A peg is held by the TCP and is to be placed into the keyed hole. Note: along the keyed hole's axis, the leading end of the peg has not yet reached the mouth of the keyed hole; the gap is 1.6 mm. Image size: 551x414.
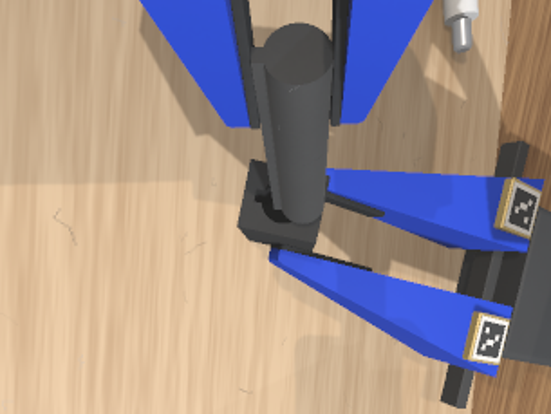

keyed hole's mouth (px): (283, 201)
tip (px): (302, 203)
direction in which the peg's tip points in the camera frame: [0.04, 0.20, 0.98]
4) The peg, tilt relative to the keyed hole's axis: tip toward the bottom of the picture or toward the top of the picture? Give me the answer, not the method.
down
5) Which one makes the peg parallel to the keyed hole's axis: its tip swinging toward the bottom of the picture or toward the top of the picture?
up
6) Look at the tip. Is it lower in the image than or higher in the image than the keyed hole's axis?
lower
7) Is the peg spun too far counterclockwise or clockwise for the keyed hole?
Counterclockwise
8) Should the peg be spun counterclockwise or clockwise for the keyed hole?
Clockwise
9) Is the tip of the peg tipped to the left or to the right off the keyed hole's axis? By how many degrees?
right, 2.0°
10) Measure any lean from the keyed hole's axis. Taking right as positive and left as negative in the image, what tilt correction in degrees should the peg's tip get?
-2.0°
